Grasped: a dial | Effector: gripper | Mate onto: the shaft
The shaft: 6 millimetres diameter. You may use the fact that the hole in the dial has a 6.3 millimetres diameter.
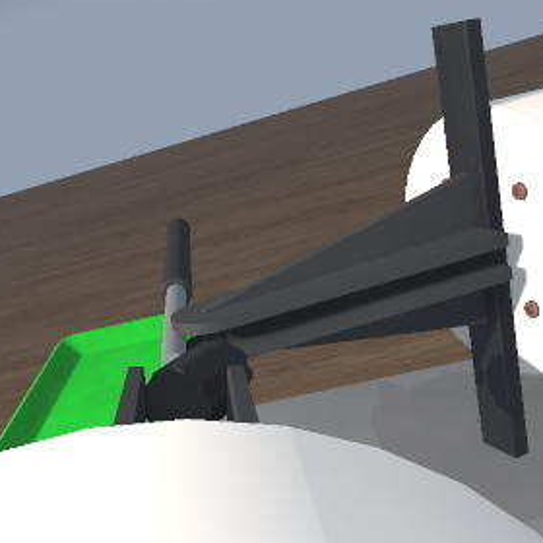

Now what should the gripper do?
Tilt the dial's tail end 27 degrees to the right and 3 degrees further from the camera, pivoting on its leading end. Shift the dial 11 mm to the left and 1 mm nearer to the camera. Then guide it straight on.
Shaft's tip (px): x=173, y=365
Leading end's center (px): x=220, y=371
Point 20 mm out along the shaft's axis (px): x=172, y=400
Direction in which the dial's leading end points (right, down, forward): [0.42, -0.15, 0.90]
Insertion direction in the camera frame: [-0.04, -0.19, 0.98]
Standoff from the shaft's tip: 4 mm
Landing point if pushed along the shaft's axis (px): x=219, y=366
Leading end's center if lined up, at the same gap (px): x=173, y=371
